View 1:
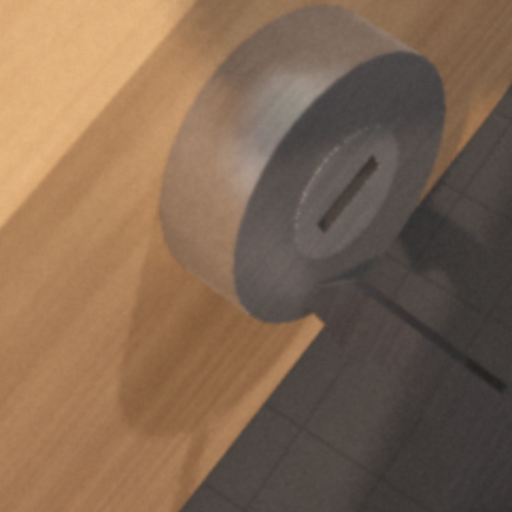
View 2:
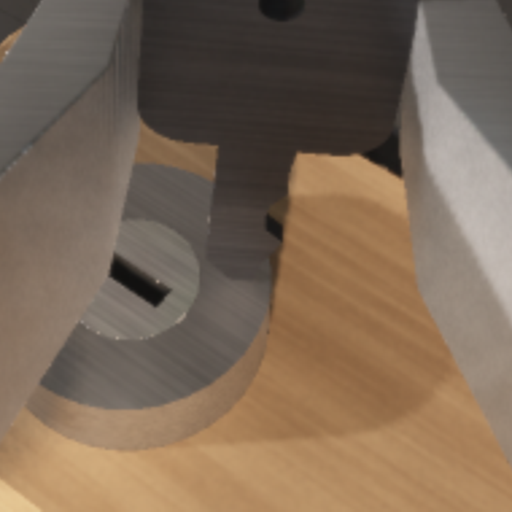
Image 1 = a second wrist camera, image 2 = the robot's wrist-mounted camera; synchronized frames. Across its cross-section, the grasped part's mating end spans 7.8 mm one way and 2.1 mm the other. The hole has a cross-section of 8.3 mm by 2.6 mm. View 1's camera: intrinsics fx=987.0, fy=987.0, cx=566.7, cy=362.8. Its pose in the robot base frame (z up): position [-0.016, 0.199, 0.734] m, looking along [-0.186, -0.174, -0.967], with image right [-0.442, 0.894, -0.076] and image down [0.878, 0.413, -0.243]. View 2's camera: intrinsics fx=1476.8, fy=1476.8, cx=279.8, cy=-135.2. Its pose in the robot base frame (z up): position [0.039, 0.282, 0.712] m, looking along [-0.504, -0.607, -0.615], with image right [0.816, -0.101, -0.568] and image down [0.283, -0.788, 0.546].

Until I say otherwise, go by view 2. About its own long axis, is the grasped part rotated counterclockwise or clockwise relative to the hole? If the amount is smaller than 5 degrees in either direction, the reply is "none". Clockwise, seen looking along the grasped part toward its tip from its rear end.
Counterclockwise
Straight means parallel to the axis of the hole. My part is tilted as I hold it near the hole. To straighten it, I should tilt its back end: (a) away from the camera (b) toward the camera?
b
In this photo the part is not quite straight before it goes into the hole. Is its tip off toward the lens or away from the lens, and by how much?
Toward the lens, 4°
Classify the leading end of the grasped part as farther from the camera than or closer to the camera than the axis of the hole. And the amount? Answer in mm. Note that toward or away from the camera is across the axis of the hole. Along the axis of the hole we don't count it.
0.0 mm
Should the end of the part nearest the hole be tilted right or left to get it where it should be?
right
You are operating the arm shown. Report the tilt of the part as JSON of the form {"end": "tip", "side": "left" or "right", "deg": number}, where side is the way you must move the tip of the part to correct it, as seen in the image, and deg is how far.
{"end": "tip", "side": "right", "deg": 4}
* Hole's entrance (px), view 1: [348, 194]
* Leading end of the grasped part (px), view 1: [316, 294]
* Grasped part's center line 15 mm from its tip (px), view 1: [437, 385]
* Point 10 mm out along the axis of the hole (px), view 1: [433, 251]
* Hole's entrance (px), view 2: [132, 277]
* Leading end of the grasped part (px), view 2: [242, 271]
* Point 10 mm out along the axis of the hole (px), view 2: [128, 222]
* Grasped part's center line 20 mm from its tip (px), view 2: [260, 143]
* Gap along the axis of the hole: 0.3 mm
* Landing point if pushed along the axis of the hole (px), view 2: [242, 273]
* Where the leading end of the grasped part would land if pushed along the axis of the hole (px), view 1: [313, 293]
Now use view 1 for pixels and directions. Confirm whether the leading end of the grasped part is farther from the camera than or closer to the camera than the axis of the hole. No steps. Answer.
Farther
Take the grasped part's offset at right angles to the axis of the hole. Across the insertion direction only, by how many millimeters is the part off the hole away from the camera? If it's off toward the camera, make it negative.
+5.9 mm
